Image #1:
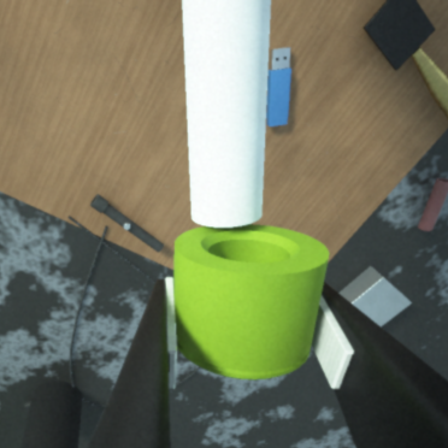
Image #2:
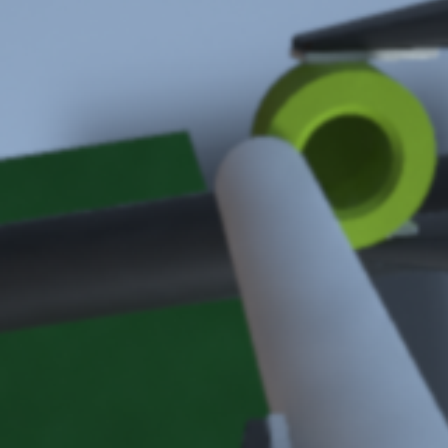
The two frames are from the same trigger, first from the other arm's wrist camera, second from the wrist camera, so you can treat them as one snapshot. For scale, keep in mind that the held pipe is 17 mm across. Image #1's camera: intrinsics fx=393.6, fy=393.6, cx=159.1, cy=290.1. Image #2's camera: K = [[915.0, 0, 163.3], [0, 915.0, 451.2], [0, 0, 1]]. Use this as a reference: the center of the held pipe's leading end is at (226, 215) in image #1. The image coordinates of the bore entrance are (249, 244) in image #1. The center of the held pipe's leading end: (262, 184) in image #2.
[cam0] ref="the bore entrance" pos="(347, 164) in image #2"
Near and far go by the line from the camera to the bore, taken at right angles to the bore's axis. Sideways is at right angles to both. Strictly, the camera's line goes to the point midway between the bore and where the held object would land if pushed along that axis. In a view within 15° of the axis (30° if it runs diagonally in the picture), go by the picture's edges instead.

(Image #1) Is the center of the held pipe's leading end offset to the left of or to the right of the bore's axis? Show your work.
Tip at (226, 215), bore at (249, 244)
Gap along the axis ≈ 2.2 mm
Pushed straight in, it lands at (225, 224)
Its miss has a component of 25.0 px left
Scale that way ≈ 4.39 px/mm
Offset = 25.0 / 4.39 = 5.7 mm
Final answer: Left

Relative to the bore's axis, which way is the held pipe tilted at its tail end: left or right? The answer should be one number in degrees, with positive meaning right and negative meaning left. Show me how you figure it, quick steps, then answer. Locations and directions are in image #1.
Tip at (226, 215)
30 mm back along its center line: (226, 77)
If it were straight, that would be at (236, 77)
The difference has a component of 10.0 px left
At about 4.77 px/mm, that's 10.0 / 4.77 = 2.1 mm
Its tail end leans asin(2.1 / 30) = 4° that way, so its tip points right
Final answer: -4

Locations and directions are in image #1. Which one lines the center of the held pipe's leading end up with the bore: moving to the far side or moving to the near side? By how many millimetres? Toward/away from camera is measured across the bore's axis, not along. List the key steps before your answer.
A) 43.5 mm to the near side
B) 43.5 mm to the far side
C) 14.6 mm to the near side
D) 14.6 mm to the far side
Image #1: tip at (226, 215), bore at (249, 244)
Image #2: tip at (262, 184), bore at (347, 164)
Let g be the gap along the axis, d the offset away from image #1's camera, and s the offset to the right in image #1
s ≈ -5.7 mm
In image #1 it looks 6.8 mm out along the axis: 0.95 g + 0.32 d + 0.01 s = 6.8
In image #2 it looks -6.9 mm out along the axis: 0.28 g - 0.75 d - 0.6 s = -6.9
Solving: g = 2.3 mm, d = 14.6 mm
Final answer: C

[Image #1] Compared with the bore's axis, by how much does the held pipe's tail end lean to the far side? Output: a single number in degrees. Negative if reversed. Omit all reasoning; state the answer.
-3

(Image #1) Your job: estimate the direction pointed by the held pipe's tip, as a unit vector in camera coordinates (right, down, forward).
[0.08, 0.88, 0.47]

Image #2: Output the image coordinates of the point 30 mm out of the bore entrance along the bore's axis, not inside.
(380, 209)

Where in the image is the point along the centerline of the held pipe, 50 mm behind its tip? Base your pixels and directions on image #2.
(307, 302)

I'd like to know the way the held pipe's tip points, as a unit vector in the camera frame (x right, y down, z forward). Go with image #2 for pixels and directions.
[-0.04, -0.56, 0.82]

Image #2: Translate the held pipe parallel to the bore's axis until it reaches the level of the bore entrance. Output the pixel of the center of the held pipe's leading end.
(261, 181)

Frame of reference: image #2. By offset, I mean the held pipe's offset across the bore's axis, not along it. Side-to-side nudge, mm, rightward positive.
14.7 mm
